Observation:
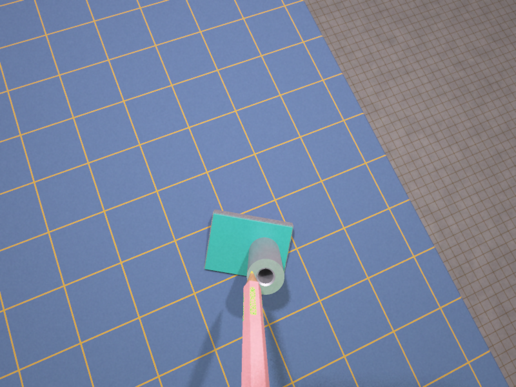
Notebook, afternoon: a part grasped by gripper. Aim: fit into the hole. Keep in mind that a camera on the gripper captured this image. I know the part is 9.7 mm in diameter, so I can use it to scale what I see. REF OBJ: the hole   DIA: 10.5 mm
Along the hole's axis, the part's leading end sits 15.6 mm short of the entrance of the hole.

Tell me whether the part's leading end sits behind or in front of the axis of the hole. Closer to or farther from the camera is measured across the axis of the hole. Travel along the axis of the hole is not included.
in front

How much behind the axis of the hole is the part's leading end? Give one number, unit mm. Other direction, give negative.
-10.2
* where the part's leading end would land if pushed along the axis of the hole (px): (252, 262)

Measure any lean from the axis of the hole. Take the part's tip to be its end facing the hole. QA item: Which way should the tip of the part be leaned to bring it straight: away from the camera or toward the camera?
The tip should be leaned 3° away from the camera.

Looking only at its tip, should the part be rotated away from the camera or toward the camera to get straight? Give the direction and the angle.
Away from the camera, 3°
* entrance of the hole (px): (265, 276)
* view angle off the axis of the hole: 23°
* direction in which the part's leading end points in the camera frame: [-0.03, -0.19, 0.98]

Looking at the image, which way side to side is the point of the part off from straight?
Left
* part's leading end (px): (251, 271)
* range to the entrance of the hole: 21.8 cm
